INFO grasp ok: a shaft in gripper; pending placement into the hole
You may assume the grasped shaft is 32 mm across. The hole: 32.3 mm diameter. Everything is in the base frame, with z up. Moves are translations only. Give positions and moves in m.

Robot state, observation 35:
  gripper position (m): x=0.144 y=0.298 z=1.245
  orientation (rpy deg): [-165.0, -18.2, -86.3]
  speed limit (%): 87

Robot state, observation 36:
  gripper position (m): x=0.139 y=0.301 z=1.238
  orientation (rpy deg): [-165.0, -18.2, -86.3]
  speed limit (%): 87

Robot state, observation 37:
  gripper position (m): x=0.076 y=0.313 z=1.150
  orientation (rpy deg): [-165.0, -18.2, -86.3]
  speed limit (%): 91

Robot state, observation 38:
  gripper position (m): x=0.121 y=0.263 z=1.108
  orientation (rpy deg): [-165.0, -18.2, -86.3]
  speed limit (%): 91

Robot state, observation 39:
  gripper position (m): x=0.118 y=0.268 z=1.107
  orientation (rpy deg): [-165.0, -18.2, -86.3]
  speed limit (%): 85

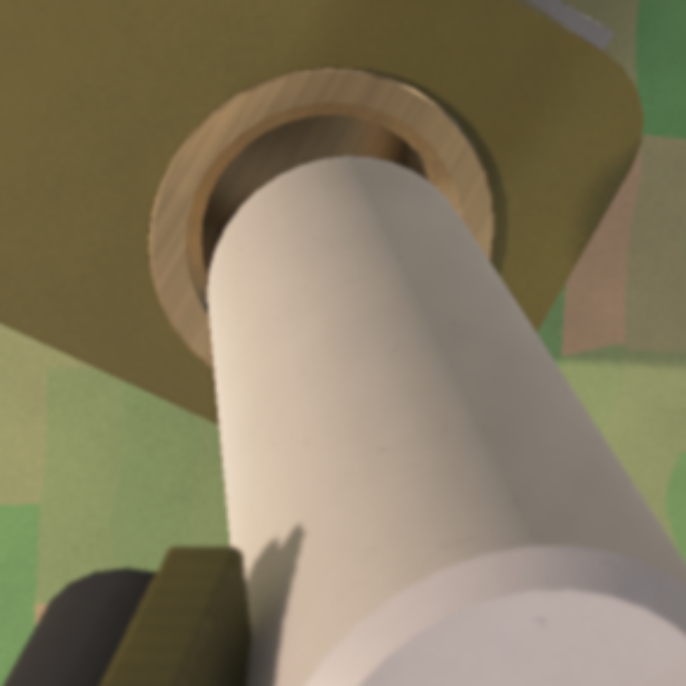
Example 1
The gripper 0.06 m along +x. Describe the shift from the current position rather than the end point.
x=0.060 y=0.000 z=0.000
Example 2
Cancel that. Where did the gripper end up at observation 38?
x=0.121 y=0.263 z=1.108
